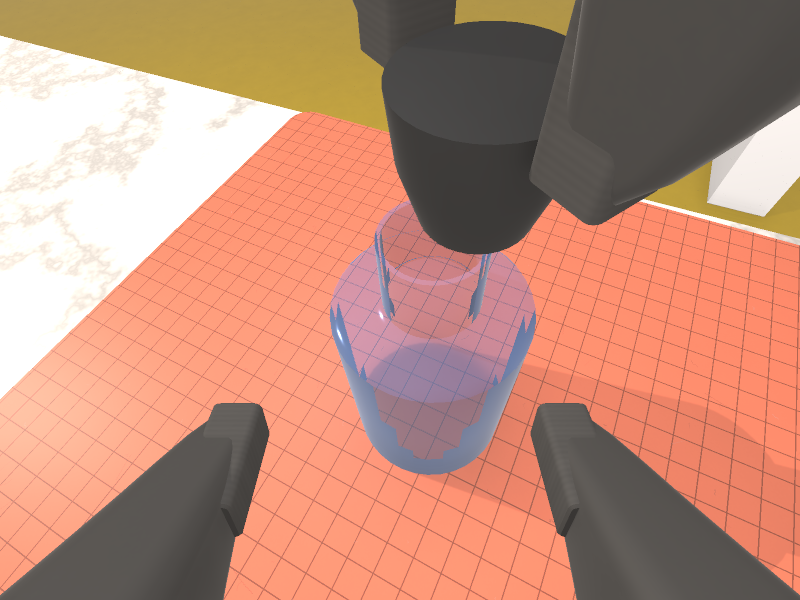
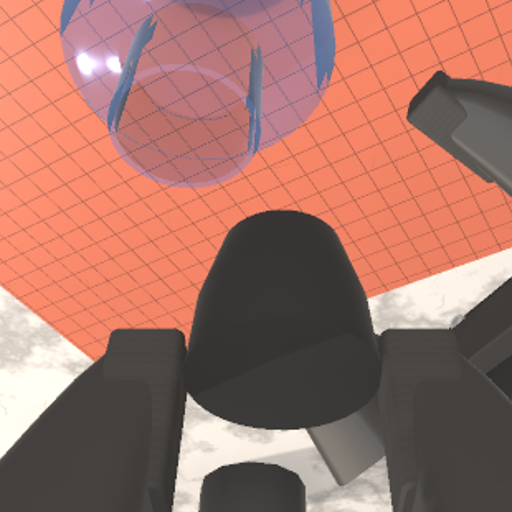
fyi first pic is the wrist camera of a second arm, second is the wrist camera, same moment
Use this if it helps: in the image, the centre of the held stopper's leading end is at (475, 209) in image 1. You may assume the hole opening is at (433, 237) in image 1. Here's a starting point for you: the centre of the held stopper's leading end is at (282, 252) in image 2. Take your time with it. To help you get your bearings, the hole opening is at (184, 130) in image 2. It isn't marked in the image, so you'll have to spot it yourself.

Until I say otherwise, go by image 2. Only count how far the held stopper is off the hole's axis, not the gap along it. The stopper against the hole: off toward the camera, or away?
away

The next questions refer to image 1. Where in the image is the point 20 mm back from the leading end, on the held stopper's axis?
(486, 104)

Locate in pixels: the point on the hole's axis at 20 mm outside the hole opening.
(435, 174)

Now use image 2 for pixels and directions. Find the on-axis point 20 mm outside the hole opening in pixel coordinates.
(171, 197)

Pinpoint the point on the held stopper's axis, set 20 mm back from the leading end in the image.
(282, 353)

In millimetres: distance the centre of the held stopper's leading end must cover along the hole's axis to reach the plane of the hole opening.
27.8 mm

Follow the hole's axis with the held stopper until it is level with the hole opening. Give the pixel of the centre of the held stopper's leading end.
(281, 152)

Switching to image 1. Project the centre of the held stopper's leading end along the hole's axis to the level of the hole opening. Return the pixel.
(463, 299)

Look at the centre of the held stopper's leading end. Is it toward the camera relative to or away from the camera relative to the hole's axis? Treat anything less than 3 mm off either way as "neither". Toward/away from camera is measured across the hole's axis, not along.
toward

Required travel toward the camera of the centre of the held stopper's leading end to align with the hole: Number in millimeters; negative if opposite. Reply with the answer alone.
-18.0
